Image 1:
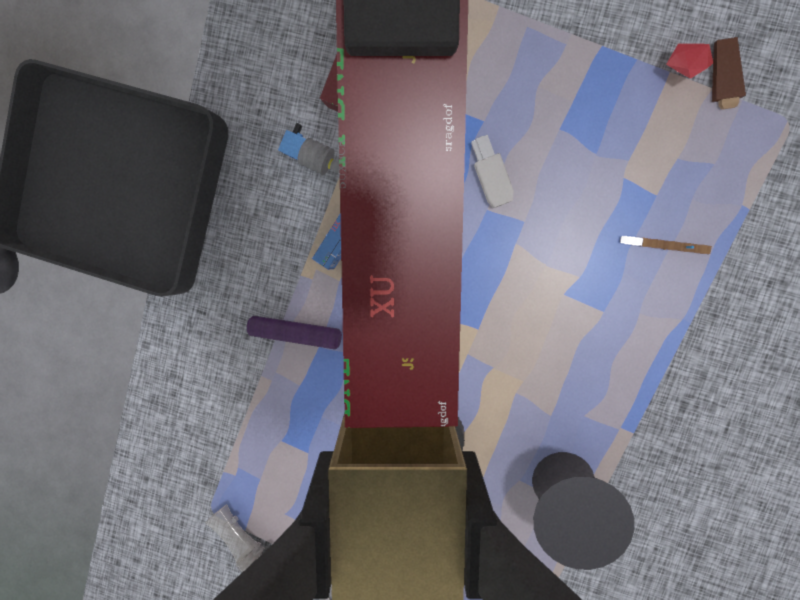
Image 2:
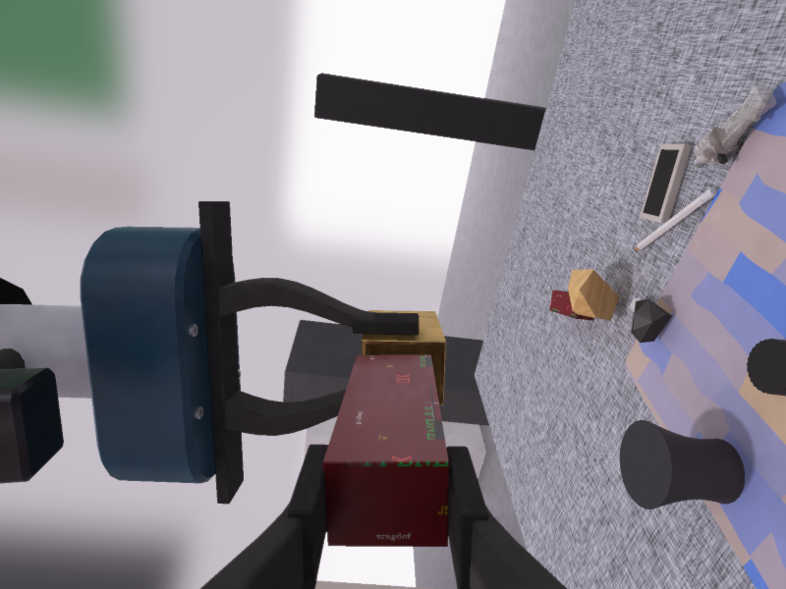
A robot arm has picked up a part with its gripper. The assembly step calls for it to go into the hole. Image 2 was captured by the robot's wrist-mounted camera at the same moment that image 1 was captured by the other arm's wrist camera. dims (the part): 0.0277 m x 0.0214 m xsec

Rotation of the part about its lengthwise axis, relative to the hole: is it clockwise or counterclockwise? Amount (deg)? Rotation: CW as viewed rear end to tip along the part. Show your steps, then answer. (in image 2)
Across its tip, its midline runs from [357, 382] to [431, 381]
Matched to the hole, that would run from [357, 380] to [431, 382]
So it's rolled about 2° counterclockwise
Answer: counterclockwise, 2°

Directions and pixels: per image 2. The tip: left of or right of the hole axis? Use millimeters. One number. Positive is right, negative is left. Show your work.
Tip at [394, 381], hole at [403, 373]
Gap along the axis ≈ 8.7 mm
Pushed straight in, it lands at [394, 373]
Its miss has a component of 8.6 px left
Scale that way ≈ 2.52 px/mm
Offset = 8.6 / 2.52 = 3.4 mm
Answer: -3.4

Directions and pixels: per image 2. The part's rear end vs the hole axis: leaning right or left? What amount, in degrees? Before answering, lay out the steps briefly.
Tip at [394, 381]
50 mm back along its center line: [390, 446]
If it were straight, that would be at [393, 446]
The difference has a component of 3.5 px left
At about 3.59 px/mm, that's 3.5 / 3.59 = 1.0 mm
Its rear end leans asin(1.0 / 50) = 1° that way, so its tip points right
Answer: left, 1°

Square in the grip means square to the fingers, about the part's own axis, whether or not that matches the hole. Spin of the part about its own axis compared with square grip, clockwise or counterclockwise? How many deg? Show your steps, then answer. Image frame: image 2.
Across its tip, its midline runs from [357, 382] to [431, 381]
Square in the fingers, that would run from [357, 380] to [431, 382]
So it's rolled about 2° counterclockwise
Answer: counterclockwise, 2°
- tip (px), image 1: [398, 400]
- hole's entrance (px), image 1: [397, 431]
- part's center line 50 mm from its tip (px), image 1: [399, 161]
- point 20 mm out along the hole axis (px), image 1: [397, 346]
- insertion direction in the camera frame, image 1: [0.00, 0.99, 0.17]
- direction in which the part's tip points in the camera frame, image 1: [0.00, 0.98, 0.19]
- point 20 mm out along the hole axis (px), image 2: [403, 392]
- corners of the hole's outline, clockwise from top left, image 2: [365, 343], [442, 345], [440, 402], [365, 400]
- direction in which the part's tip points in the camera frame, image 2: [0.03, -0.20, 0.98]
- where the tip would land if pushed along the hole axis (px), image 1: [398, 438]
